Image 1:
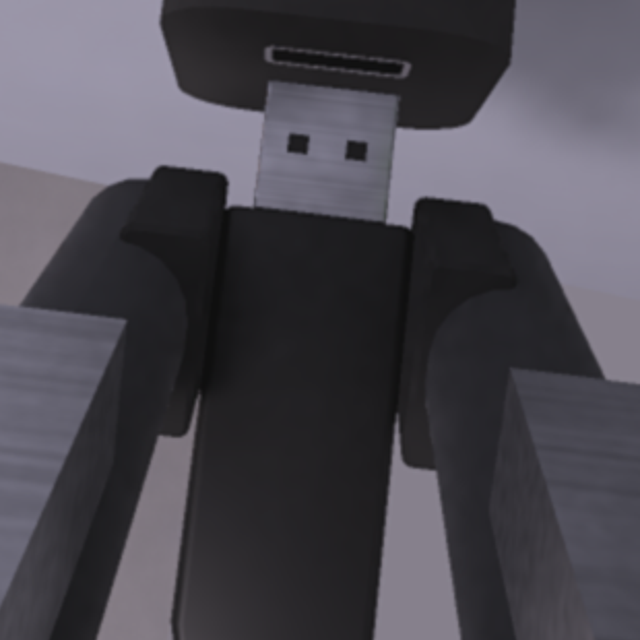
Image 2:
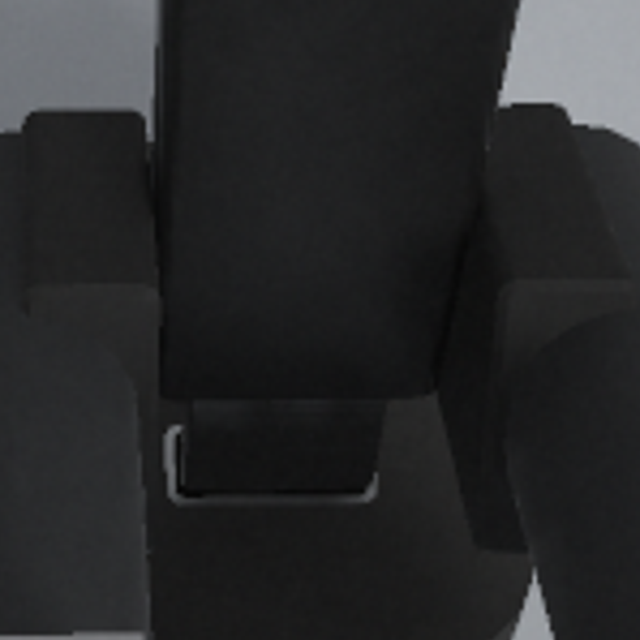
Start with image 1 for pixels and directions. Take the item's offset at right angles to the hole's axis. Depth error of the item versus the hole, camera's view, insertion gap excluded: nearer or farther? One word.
nearer
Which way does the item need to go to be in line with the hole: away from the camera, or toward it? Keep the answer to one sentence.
It needs to go away from the camera.
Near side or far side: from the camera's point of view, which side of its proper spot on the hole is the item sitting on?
Near side
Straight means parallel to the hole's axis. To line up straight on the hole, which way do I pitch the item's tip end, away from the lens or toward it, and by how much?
Away from the lens, 2.4°
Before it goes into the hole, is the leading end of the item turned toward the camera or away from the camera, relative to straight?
toward
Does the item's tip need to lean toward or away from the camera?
It needs to lean away from the camera.
